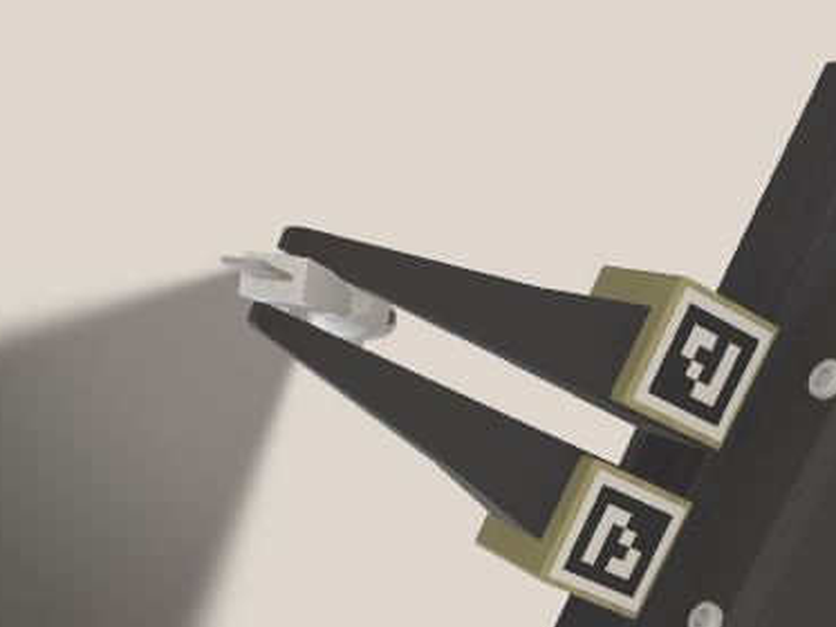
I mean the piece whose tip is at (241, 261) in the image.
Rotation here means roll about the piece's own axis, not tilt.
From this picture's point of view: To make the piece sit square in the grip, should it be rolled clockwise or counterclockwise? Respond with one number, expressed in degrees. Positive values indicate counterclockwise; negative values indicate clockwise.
-16

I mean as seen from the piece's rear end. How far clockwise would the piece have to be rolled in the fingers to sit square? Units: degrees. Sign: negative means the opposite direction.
-16
